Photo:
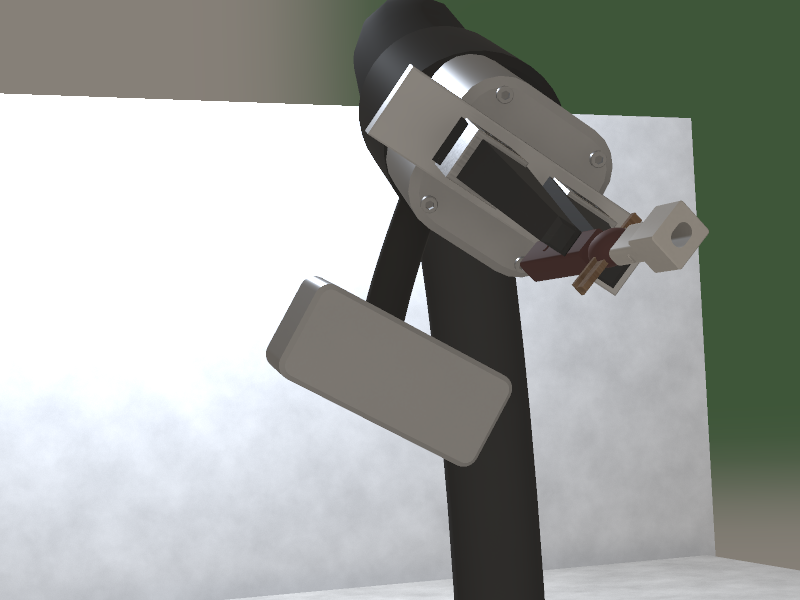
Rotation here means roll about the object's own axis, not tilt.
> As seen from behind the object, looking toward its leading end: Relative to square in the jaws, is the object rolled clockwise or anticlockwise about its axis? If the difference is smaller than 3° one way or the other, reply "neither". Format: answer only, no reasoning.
Anticlockwise
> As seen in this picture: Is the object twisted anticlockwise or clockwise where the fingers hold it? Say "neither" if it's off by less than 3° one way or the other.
Clockwise
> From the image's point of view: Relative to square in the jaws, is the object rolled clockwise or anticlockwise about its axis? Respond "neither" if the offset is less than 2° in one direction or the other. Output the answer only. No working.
Clockwise
